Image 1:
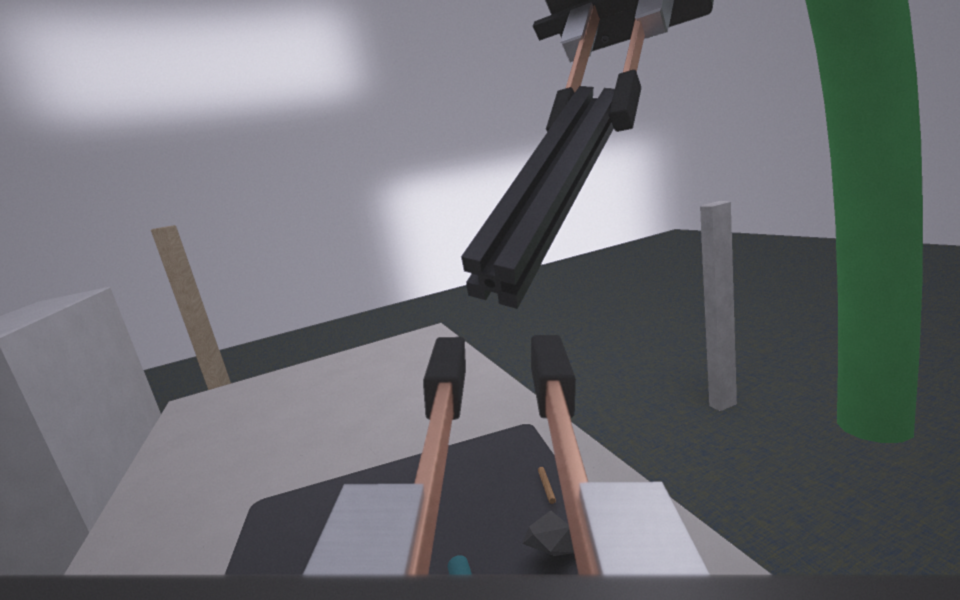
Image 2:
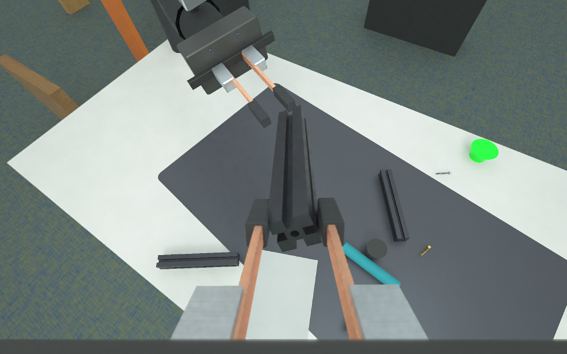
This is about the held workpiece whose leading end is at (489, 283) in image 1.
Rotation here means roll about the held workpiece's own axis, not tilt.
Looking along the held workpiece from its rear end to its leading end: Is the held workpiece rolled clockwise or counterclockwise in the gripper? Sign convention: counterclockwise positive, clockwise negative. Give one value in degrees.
+19
